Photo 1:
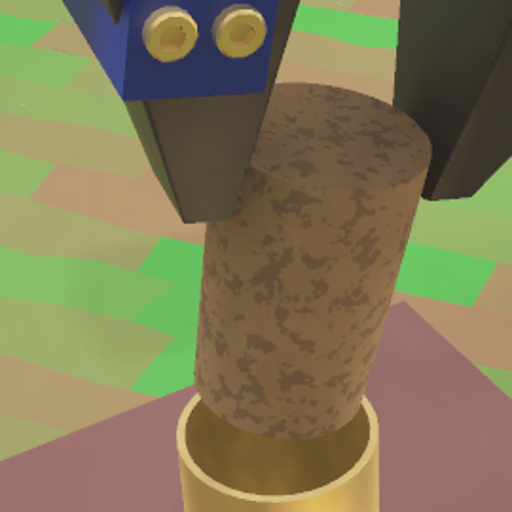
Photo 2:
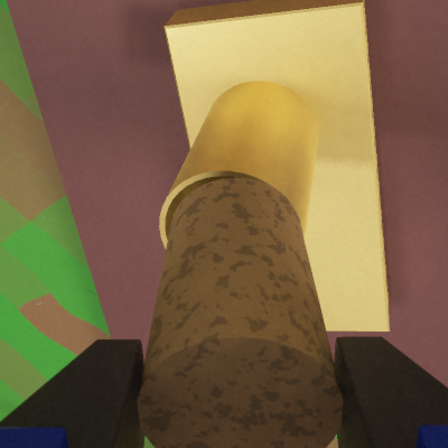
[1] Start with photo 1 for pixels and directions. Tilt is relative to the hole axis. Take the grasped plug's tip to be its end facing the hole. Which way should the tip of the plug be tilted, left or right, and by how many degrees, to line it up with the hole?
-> Right, 10 degrees
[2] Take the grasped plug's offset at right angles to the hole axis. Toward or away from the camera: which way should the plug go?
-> Toward the camera
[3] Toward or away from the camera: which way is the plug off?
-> Away from the camera
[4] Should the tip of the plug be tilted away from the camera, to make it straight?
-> Yes
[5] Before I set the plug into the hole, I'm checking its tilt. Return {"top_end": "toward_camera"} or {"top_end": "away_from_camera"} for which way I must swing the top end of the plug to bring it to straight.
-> {"top_end": "toward_camera"}
